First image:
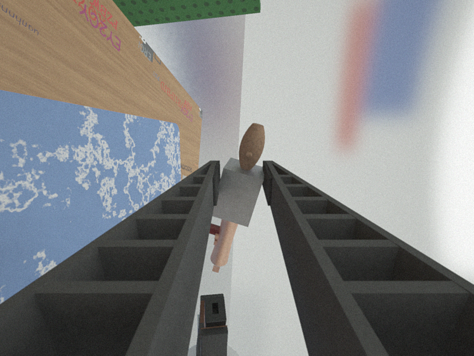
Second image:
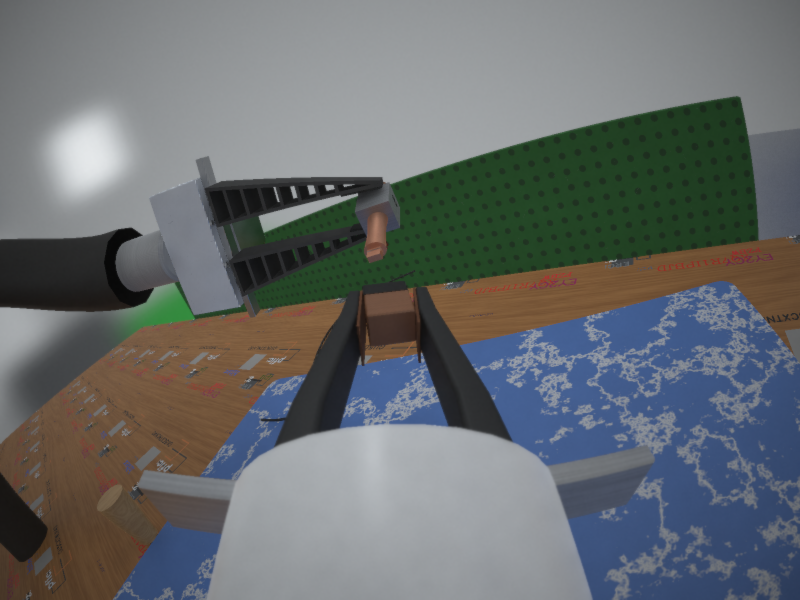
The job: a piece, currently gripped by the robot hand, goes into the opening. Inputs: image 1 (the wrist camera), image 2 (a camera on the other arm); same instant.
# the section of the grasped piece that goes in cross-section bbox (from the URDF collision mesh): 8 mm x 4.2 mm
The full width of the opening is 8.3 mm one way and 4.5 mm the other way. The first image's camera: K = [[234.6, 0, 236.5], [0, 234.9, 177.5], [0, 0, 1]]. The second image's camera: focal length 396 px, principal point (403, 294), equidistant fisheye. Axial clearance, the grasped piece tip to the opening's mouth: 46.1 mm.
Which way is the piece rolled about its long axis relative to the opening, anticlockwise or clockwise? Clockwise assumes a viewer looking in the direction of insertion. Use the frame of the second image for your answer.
clockwise
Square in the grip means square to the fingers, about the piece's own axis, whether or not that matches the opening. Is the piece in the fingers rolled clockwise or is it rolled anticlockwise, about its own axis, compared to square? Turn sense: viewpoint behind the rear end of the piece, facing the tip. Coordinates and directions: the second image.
clockwise
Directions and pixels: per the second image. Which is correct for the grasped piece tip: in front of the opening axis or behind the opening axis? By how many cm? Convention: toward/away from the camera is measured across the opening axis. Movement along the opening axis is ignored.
behind, 0.15 cm
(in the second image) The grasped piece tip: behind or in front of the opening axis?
behind
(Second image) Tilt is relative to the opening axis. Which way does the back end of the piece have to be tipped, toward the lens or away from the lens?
Away from the lens
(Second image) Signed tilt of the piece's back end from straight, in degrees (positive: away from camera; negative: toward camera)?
-10°
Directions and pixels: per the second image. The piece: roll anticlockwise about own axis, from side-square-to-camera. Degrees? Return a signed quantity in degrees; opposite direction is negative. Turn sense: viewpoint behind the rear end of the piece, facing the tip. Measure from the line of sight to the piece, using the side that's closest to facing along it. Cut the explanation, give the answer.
-26
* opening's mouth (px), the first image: (215, 308)
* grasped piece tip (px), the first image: (216, 267)
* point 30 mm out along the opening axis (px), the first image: (217, 283)
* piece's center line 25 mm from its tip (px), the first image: (225, 235)
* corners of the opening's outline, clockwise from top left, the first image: (211, 303), (217, 302), (218, 313), (212, 314)
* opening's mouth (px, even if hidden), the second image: (384, 297)
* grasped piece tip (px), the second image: (374, 258)
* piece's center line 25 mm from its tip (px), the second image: (376, 234)
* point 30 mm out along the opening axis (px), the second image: (377, 268)
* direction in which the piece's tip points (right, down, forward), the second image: [0.01, 0.65, -0.76]
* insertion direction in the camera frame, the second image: [0.16, 0.48, -0.86]
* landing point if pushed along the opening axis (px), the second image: (385, 300)
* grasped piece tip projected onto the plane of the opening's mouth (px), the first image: (213, 308)
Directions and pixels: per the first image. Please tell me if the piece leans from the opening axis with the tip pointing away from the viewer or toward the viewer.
toward
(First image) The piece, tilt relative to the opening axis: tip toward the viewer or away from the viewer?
toward
